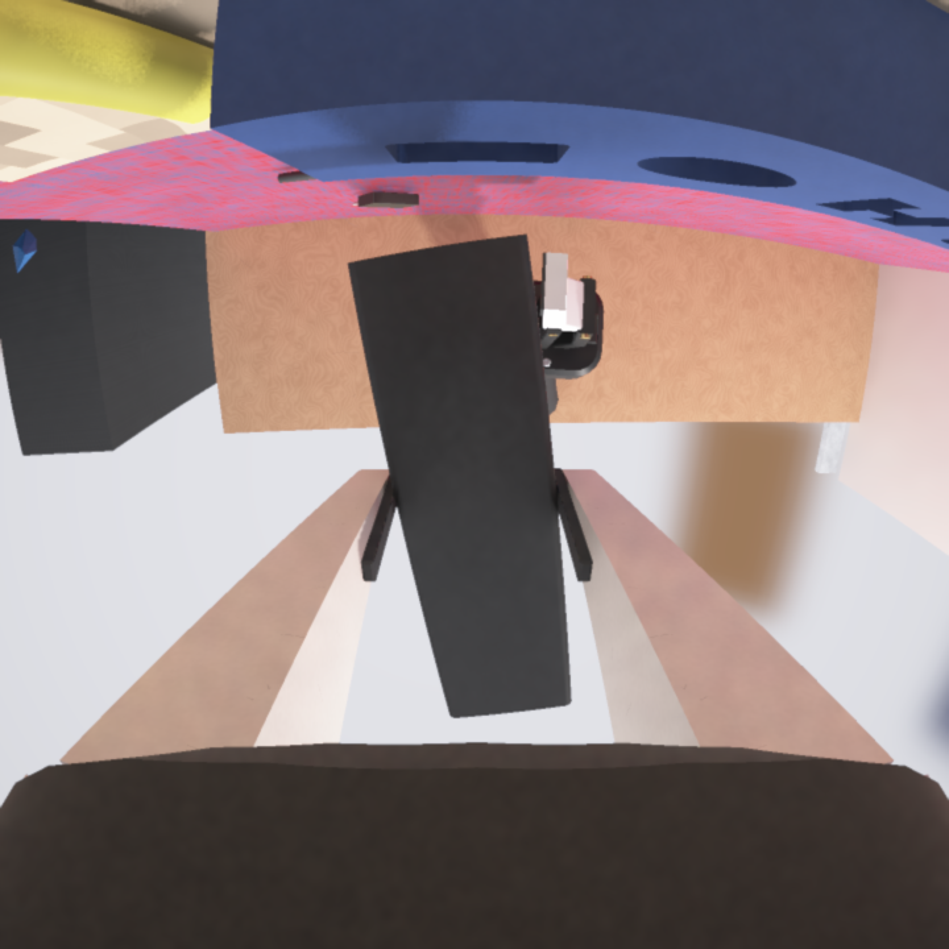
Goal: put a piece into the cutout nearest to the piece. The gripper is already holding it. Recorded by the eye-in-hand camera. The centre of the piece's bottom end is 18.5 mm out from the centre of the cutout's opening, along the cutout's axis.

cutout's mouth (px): x=477, y=152
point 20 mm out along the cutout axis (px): x=477, y=254
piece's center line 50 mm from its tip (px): x=477, y=489
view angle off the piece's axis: 88 degrees
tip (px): x=438, y=247
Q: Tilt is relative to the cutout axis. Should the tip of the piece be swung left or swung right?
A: It should be swung right.
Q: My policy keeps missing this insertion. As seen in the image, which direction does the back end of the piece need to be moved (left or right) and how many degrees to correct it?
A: Left, 8 degrees
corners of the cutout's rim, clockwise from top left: x=382, y=144, x=572, y=144, x=556, y=163, x=398, y=163
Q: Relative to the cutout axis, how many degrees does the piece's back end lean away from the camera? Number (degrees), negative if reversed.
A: 1
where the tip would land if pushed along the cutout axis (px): x=438, y=152
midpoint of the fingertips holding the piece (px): x=476, y=476
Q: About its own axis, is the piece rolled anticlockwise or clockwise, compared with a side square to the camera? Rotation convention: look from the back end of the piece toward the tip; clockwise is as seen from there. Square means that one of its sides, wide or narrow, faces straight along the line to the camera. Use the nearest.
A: anticlockwise
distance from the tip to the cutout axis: 7 mm
